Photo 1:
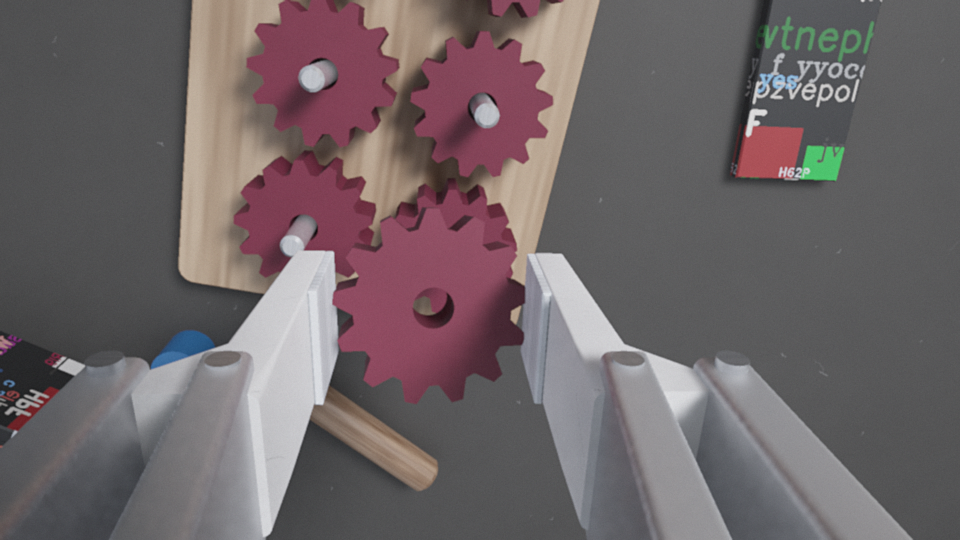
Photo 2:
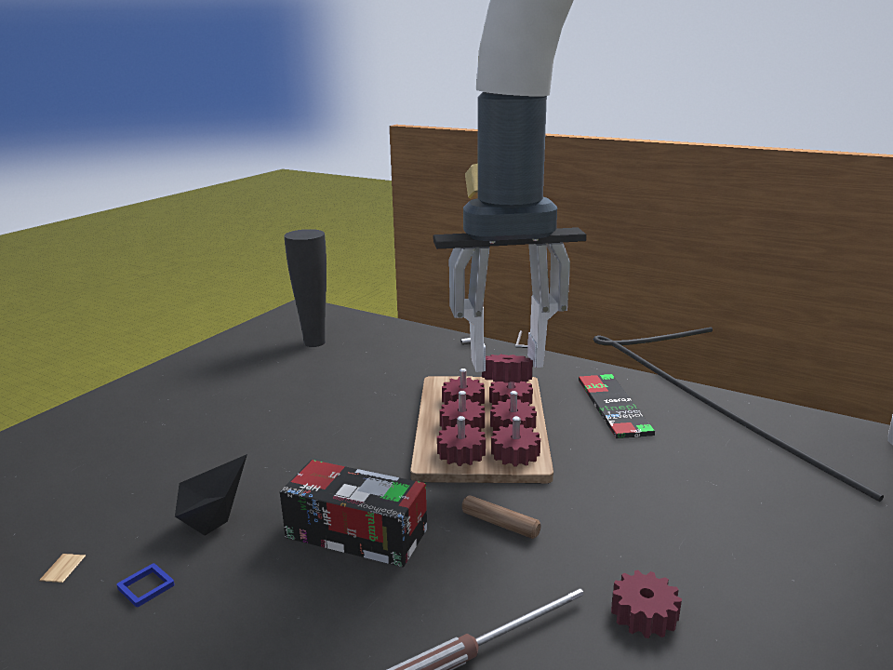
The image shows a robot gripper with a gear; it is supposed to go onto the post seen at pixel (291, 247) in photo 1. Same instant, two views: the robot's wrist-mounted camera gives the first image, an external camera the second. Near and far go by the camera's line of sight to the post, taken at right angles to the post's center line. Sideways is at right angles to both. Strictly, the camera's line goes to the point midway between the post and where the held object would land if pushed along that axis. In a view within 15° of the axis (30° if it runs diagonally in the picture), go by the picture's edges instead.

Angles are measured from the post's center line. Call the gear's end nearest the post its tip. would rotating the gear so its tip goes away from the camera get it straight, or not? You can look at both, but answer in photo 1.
no
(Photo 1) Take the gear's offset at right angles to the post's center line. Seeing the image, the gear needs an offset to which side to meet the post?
The left
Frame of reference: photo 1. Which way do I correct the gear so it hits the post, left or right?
left
